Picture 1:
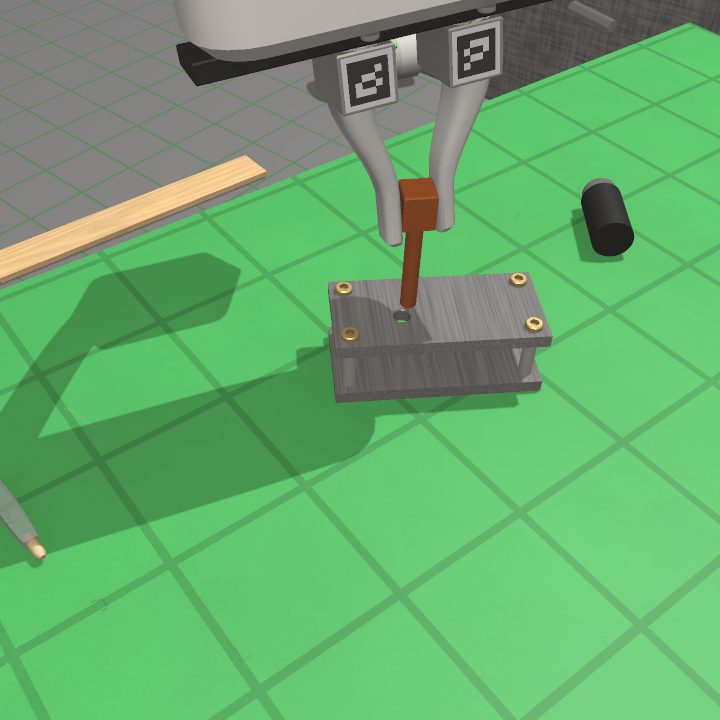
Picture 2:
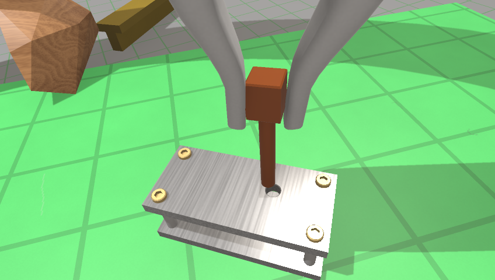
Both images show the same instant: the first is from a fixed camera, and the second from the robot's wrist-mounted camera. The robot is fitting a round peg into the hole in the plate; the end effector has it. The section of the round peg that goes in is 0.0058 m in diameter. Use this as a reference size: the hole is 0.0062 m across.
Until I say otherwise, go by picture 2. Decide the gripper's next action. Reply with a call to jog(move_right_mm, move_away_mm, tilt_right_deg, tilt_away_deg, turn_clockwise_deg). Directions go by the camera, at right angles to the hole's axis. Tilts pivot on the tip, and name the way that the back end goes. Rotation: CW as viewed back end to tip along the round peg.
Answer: jog(2.0, 0.0, 0, -2, 0)
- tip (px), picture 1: [407, 304]
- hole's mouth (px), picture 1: [402, 315]
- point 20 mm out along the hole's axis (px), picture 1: [404, 272]
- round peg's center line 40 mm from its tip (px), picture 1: [416, 213]
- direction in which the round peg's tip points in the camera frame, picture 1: [-0.03, 0.69, 0.73]
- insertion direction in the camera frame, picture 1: [-0.02, 0.71, 0.70]
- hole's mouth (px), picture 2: [273, 190]
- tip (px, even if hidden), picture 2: [268, 183]
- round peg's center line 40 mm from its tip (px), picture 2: [266, 103]
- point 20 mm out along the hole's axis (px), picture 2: [272, 158]
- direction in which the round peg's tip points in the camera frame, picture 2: [0.06, 0.73, 0.68]
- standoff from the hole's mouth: 4.9 mm
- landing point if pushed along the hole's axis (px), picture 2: [268, 190]
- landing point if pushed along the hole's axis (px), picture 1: [407, 314]
